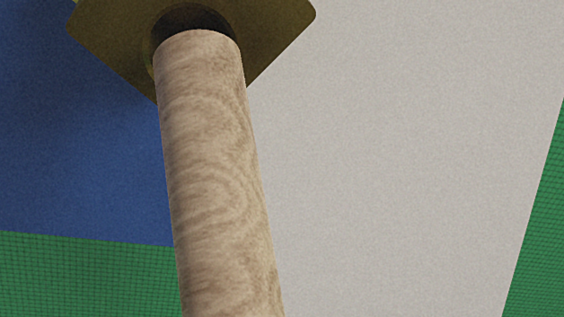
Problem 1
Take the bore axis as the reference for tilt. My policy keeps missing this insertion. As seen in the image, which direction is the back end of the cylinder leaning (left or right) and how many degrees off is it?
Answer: Right, 5.3 degrees
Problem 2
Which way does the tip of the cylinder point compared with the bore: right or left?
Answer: Left
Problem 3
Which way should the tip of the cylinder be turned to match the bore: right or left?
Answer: Right
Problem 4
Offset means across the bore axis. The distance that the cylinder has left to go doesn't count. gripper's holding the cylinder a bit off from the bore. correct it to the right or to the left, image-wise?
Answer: to the left
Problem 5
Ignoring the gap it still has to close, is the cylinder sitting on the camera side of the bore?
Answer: Yes
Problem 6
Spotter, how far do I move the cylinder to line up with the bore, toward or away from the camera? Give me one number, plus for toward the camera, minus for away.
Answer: -4.2 mm
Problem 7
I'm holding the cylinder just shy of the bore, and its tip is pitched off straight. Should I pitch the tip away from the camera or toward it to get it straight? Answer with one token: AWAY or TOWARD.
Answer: AWAY
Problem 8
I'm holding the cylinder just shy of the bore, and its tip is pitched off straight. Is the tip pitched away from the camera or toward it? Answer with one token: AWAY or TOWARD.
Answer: TOWARD
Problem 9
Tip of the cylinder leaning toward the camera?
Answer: Yes
